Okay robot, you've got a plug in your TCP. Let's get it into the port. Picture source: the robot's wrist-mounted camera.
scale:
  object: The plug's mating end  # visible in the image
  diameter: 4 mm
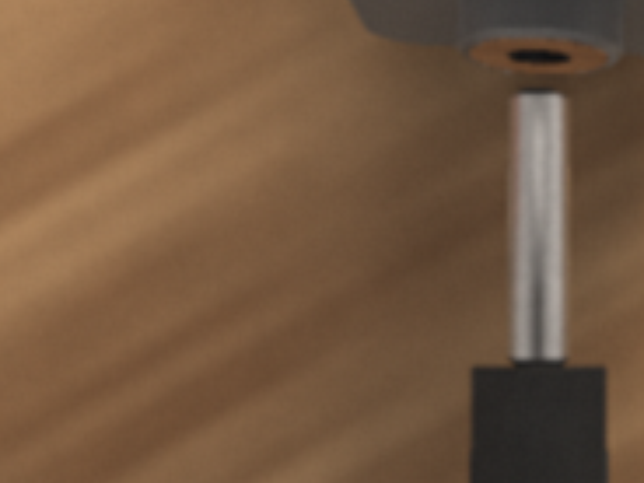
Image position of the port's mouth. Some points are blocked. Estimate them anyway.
(539, 56)
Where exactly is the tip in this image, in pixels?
(539, 91)
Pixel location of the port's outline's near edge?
(539, 48)
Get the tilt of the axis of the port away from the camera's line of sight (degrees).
76°
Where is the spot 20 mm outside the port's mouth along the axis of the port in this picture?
(524, 361)
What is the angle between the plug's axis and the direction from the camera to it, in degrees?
77°
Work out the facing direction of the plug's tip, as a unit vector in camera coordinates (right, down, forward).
[0.00, -1.00, 0.08]
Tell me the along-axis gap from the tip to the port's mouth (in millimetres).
2.3 mm
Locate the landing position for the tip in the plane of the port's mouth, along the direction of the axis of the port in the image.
(540, 56)
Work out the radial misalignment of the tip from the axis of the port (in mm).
0.1 mm
